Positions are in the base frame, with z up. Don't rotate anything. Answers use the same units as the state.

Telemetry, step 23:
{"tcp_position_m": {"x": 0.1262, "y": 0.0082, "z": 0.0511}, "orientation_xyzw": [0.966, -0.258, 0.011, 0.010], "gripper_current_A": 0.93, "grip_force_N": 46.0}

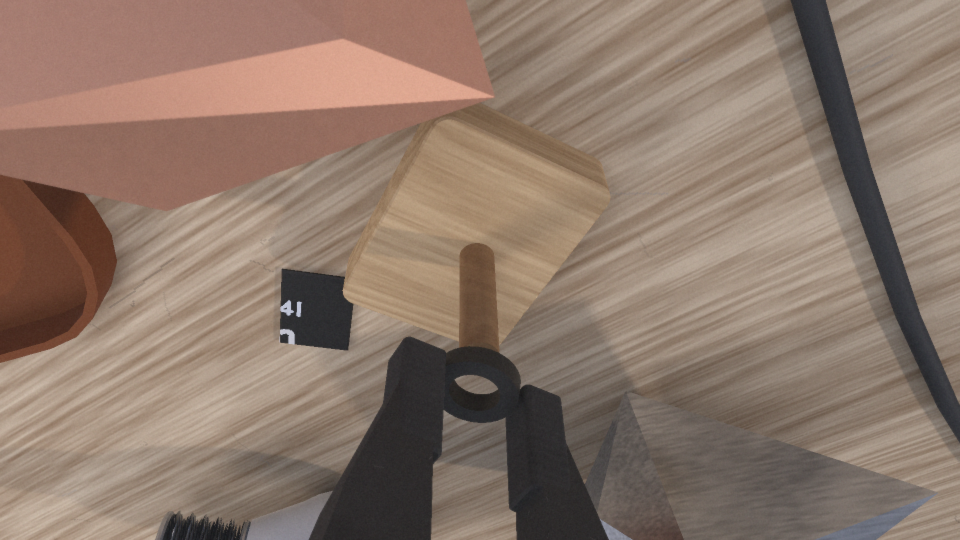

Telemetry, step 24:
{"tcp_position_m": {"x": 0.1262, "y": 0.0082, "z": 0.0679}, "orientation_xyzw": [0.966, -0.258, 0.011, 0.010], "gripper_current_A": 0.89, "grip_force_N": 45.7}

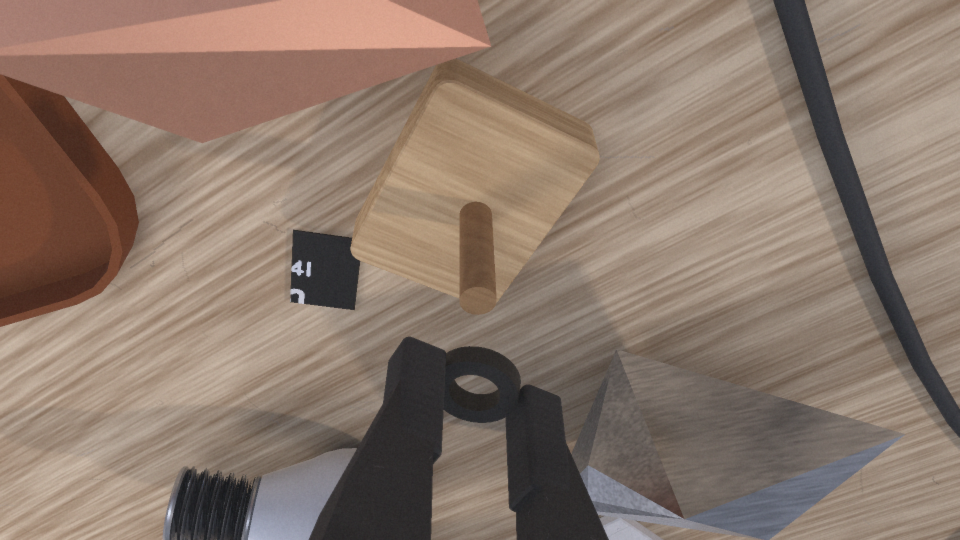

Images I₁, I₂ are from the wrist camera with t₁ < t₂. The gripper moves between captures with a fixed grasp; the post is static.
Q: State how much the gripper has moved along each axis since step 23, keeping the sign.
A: {"x": 0.0000, "y": 0.0000, "z": 0.0168}
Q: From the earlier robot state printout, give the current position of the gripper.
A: {"x": 0.1262, "y": 0.0082, "z": 0.0679}
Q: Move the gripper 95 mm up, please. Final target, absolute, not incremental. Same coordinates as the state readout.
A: {"x": 0.1262, "y": 0.0082, "z": 0.1629}
